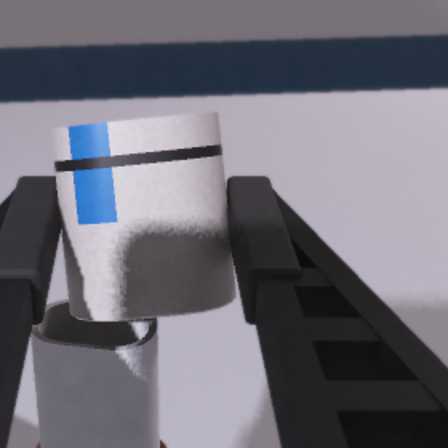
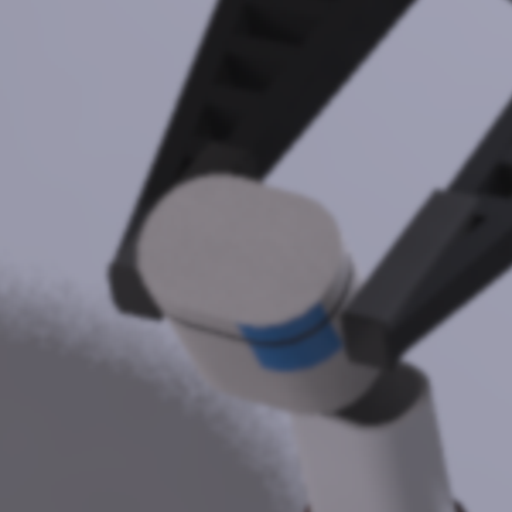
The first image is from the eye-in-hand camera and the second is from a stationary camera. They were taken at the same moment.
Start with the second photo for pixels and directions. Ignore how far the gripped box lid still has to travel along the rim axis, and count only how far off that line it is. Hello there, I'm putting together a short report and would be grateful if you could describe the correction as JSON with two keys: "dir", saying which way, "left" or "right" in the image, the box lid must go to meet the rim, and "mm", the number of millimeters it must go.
{"dir": "right", "mm": 5.9}

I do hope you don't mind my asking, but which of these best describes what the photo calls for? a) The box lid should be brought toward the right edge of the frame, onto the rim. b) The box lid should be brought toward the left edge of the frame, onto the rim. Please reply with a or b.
a

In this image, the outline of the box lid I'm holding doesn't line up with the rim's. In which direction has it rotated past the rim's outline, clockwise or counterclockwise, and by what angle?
Counterclockwise, 12°.

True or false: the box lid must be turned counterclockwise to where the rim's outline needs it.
False

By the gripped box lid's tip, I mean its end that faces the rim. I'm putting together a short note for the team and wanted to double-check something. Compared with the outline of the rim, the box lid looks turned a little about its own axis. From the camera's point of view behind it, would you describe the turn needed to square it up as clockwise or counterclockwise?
Clockwise

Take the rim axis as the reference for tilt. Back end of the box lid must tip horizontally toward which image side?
Right

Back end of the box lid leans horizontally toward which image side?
Left

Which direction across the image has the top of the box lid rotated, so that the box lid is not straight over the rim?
Left

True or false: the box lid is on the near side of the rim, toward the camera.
False

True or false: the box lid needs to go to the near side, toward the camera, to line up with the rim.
True

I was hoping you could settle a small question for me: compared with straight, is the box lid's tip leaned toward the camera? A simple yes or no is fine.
No
